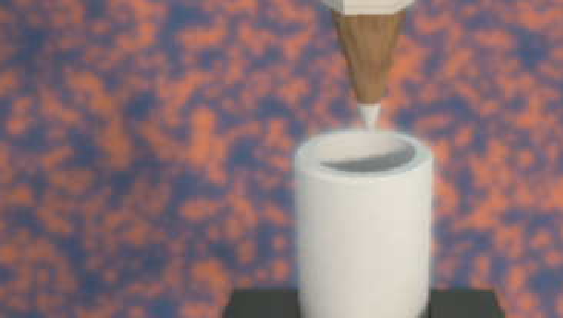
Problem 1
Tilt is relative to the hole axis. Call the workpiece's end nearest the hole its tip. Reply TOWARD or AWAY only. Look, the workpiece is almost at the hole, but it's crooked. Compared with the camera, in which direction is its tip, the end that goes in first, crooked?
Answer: AWAY

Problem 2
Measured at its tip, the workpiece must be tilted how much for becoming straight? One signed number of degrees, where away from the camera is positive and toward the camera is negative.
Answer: -3°

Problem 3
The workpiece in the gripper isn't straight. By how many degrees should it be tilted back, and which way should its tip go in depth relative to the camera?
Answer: 3°, tip toward the camera
